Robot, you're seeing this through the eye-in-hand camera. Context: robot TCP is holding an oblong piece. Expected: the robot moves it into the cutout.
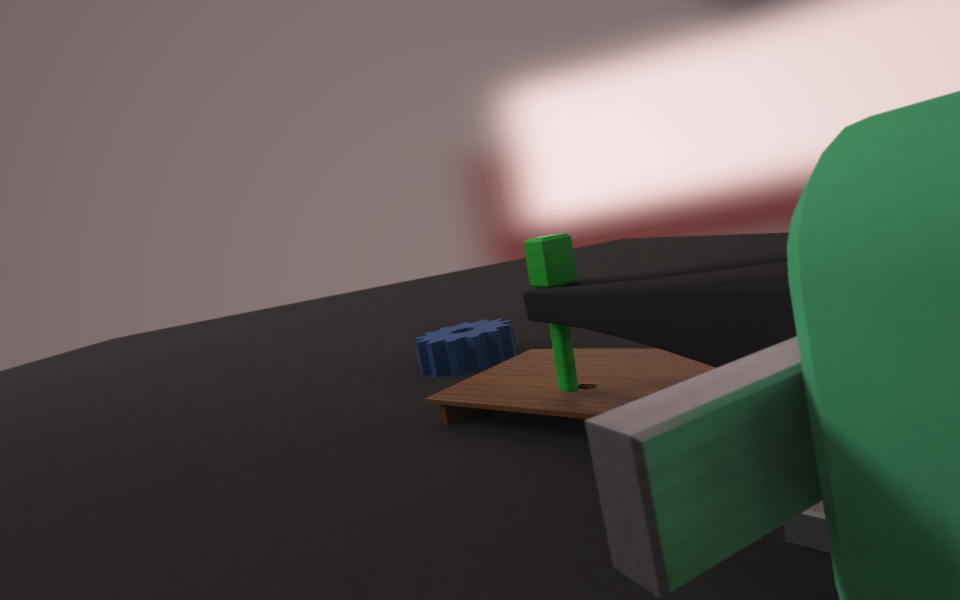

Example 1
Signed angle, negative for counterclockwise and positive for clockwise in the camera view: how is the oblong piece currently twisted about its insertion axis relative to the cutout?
22°

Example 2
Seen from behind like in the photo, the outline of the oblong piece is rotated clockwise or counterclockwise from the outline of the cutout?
clockwise

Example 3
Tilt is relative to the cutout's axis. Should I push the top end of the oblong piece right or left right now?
Left

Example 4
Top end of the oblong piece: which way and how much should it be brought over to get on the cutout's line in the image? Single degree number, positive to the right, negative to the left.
-2°

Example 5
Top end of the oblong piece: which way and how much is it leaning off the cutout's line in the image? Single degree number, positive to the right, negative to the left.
2°

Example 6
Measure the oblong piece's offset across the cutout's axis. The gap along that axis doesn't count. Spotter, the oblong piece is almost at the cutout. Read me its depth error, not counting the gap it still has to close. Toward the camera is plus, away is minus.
+7 mm

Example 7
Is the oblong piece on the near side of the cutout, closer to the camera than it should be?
Yes

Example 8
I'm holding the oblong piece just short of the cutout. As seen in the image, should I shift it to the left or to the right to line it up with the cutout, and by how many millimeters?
To the right, 5 mm

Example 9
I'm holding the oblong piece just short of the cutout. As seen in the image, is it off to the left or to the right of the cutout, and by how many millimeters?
To the left, 5 mm
